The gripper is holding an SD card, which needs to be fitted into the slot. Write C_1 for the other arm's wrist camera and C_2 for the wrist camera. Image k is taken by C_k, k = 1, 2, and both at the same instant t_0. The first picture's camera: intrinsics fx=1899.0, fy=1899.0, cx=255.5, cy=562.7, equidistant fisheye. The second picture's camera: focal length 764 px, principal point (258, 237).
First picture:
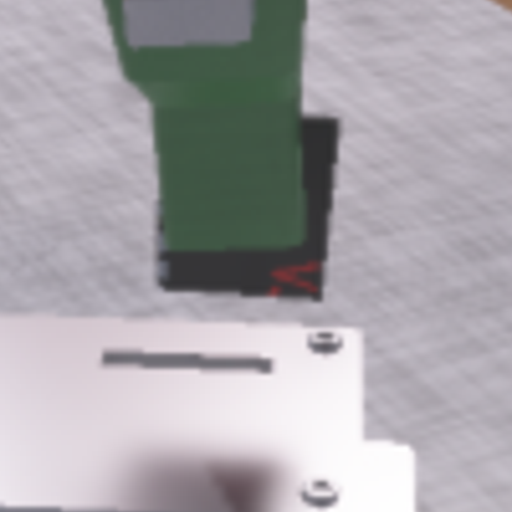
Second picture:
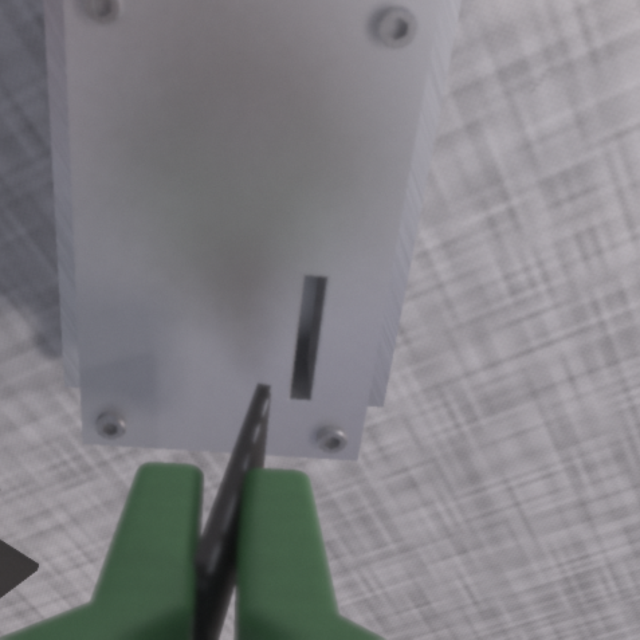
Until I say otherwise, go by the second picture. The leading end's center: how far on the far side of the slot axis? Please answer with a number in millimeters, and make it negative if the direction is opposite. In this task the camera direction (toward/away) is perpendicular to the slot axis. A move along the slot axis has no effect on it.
7
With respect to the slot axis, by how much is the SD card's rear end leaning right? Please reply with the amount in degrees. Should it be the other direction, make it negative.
-13
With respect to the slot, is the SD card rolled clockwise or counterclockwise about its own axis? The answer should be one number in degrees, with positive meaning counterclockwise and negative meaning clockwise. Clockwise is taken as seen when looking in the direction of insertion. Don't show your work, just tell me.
0
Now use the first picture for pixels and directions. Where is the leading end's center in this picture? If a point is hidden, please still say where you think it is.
(239, 291)
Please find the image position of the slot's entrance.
(188, 361)
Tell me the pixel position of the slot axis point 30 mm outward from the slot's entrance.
(190, 184)
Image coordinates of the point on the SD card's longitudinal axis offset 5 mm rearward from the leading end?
(240, 265)
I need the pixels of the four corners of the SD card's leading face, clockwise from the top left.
(156, 281), (322, 292), (322, 302), (155, 290)
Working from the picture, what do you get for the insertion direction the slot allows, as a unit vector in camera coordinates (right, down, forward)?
[-0.03, 0.79, 0.61]
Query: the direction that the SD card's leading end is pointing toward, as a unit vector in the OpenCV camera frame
[-0.05, 0.63, 0.77]
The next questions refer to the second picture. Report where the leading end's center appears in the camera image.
(259, 443)
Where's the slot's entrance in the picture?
(307, 341)
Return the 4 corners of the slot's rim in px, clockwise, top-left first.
(304, 276), (327, 278), (310, 401), (289, 400)
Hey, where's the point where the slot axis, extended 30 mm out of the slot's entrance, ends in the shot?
(318, 470)
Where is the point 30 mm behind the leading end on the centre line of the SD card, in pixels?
(203, 614)
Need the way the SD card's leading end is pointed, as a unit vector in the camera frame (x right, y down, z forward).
[0.23, -0.47, 0.85]
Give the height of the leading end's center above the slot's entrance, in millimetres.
17 mm
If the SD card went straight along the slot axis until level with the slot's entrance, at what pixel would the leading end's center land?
(260, 375)
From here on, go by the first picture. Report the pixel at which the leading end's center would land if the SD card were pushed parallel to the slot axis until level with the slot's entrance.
(236, 390)
